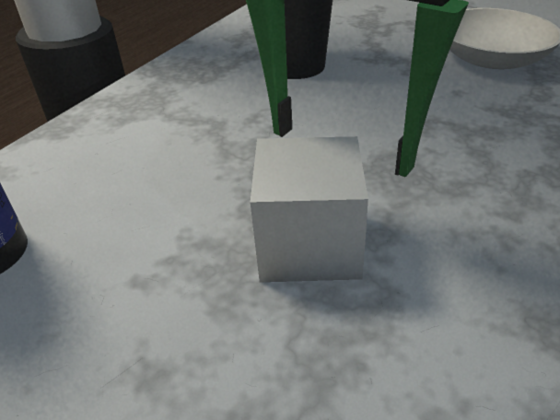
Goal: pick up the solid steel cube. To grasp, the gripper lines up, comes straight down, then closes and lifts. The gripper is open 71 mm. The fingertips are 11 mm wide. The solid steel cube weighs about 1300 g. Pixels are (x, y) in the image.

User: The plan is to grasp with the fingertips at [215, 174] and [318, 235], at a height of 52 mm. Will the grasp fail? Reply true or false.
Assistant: true
